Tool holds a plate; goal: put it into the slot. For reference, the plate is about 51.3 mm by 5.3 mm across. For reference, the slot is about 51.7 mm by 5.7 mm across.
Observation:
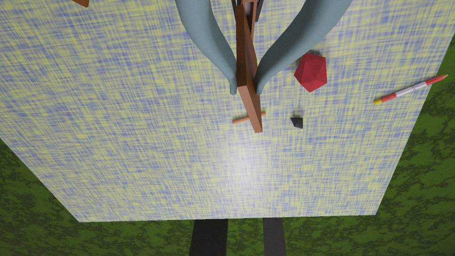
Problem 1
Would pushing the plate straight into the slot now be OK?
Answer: Not yet. Roll the plate 16° clockwise, as seen from its rear end. Then slide it straight in.

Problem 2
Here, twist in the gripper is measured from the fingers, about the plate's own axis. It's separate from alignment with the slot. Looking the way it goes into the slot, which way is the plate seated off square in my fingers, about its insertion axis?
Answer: Counterclockwise

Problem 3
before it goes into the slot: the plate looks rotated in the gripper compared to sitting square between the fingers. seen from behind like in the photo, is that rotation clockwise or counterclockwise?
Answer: counterclockwise
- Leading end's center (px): (247, 35)
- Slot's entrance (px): (247, 33)
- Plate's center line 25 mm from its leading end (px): (248, 59)
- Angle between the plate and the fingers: 70°
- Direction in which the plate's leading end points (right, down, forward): [0.00, -0.85, 0.52]
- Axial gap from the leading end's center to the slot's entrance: 0.21 cm
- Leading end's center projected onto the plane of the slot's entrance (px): (247, 33)
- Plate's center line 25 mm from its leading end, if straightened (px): (248, 59)
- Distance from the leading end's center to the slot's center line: 0.00 cm
